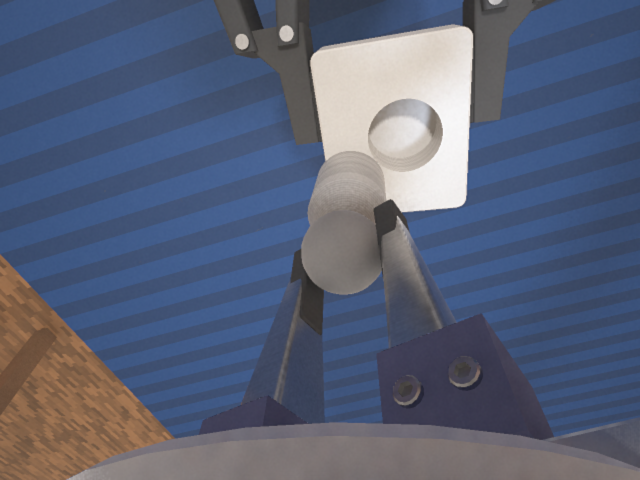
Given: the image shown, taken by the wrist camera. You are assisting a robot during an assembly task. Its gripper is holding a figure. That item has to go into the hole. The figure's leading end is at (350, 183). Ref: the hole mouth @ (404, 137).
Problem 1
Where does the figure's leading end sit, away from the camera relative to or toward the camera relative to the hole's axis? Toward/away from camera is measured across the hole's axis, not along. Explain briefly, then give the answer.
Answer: Leading end at (350, 183), hole at (404, 137)
Gap along the axis ≈ 0.2 mm
Pushed straight in, it lands at (350, 182)
Its miss has a component of 41.4 px away from the camera
Scale that way ≈ 2.7 px/mm
Offset = 41.4 / 2.7 = 15.3 mm
Answer: away
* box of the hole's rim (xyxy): [367, 98, 442, 171]
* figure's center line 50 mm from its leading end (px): (342, 260)
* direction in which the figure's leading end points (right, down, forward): [0.11, -0.52, 0.84]
